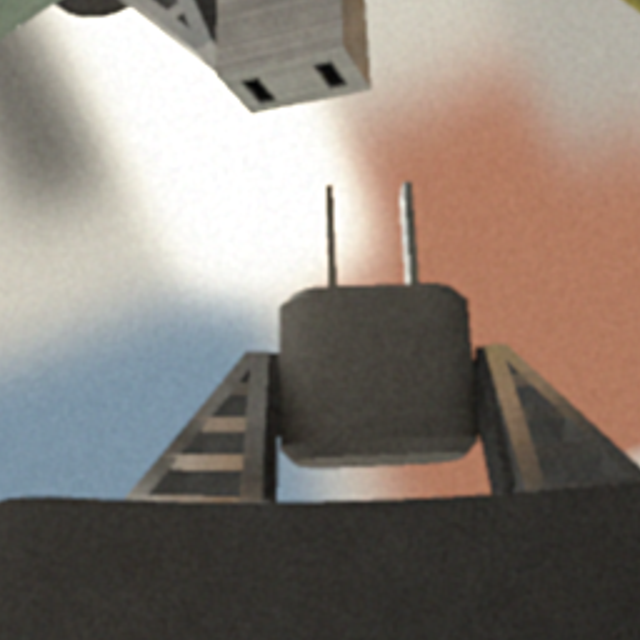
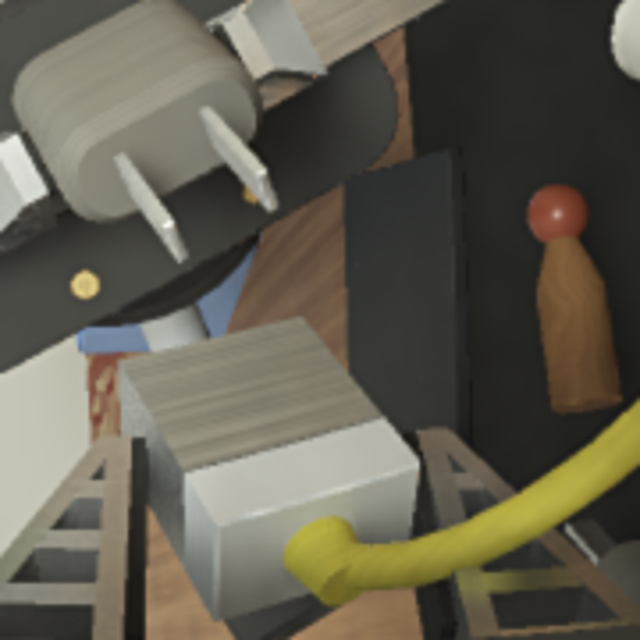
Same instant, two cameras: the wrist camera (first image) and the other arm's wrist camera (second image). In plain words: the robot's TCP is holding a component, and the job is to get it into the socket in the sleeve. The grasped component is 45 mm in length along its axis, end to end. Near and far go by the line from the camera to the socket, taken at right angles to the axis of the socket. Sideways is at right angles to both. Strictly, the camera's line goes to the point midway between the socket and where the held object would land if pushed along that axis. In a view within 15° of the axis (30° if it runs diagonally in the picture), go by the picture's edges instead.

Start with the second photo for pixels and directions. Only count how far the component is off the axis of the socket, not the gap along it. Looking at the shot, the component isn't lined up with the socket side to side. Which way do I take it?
Left
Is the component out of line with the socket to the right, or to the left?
right
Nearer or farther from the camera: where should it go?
farther
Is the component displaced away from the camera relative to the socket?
No
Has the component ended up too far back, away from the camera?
No
